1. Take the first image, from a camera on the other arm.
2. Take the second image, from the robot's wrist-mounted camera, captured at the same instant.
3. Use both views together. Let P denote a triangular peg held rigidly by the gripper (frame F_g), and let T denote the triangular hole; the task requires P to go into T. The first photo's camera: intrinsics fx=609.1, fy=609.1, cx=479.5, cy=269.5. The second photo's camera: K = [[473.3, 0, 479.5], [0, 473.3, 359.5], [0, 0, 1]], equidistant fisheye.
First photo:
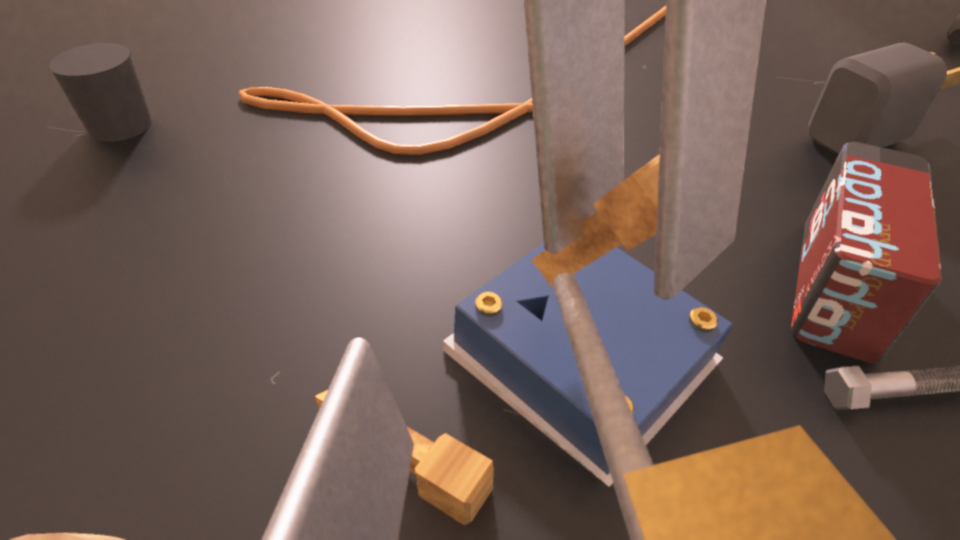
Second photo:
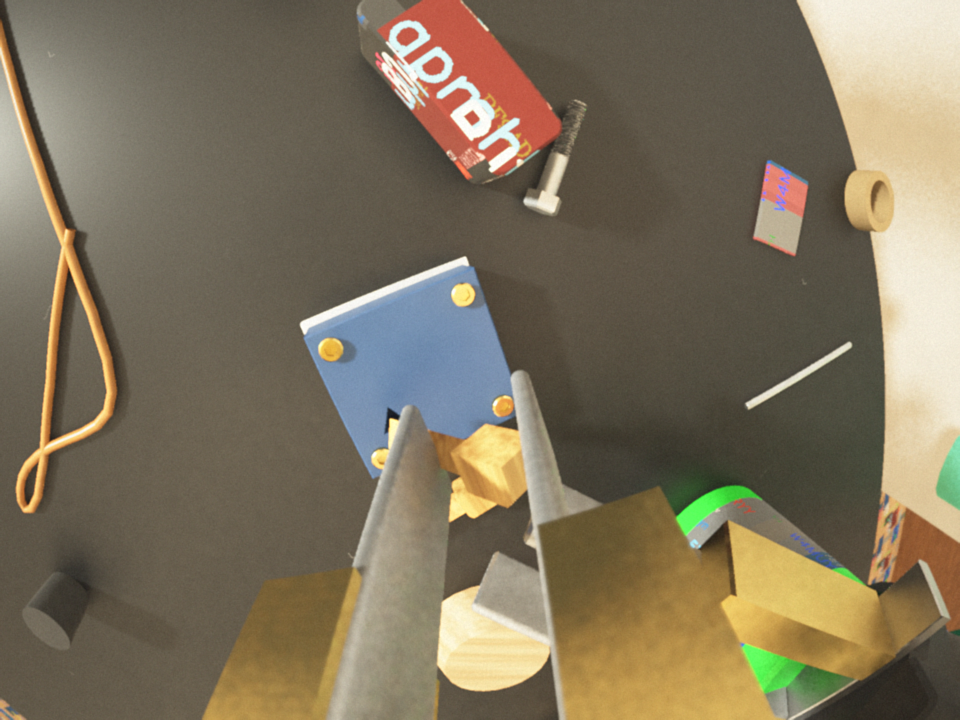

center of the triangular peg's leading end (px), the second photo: (396, 433)
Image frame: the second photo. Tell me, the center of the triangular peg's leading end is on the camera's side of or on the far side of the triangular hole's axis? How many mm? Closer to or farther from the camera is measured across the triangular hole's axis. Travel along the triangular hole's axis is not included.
1.7 mm to the camera's side
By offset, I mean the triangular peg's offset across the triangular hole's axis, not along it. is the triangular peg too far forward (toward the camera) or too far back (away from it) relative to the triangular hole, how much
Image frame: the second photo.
too far forward, 1.7 mm
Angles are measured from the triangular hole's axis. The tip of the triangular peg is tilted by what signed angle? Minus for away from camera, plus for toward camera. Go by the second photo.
-4°
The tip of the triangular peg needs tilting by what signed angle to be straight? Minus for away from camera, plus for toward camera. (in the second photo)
+4°
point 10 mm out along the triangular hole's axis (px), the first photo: (541, 277)
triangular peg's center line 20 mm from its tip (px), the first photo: (597, 235)
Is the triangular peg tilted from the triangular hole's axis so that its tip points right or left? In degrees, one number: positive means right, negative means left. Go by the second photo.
-28
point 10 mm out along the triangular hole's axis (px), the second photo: (398, 436)
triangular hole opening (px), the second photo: (394, 421)
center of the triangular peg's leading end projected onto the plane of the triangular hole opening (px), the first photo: (540, 302)
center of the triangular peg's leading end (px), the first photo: (547, 268)
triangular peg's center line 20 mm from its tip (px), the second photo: (446, 449)
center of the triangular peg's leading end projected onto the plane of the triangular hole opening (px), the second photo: (392, 416)
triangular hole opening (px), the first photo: (535, 305)
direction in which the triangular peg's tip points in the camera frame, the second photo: [-0.67, -0.05, 0.74]
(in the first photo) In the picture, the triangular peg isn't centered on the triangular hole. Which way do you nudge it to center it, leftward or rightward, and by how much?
Leftward, 0.9 mm
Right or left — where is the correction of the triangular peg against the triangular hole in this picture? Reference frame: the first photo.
Left
